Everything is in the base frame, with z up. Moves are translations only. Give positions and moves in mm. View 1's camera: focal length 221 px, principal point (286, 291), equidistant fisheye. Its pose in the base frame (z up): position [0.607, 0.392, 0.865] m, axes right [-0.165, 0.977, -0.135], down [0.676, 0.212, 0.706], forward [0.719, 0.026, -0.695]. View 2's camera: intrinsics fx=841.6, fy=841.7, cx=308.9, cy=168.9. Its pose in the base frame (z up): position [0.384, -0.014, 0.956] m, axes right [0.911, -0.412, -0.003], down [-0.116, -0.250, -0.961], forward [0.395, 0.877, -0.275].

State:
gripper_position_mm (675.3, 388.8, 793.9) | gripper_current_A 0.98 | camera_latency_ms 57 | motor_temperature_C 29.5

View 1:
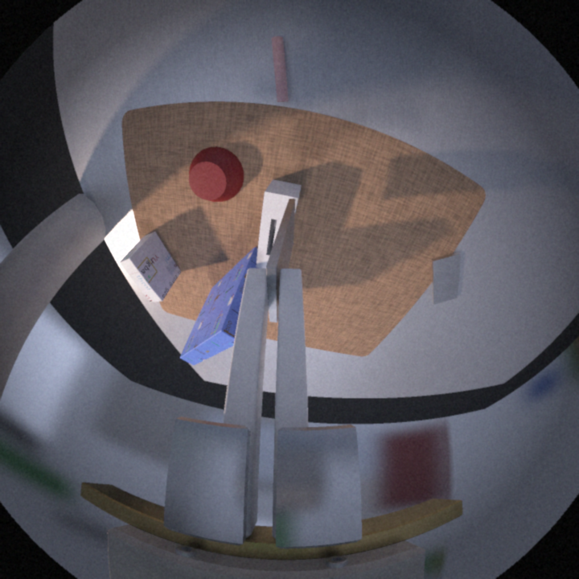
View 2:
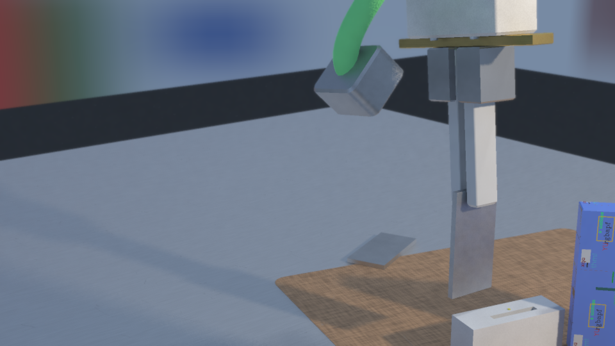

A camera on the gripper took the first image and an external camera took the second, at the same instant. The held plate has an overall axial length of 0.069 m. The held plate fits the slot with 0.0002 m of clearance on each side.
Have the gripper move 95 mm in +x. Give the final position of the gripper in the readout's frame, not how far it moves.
(770.3, 388.8, 793.9)
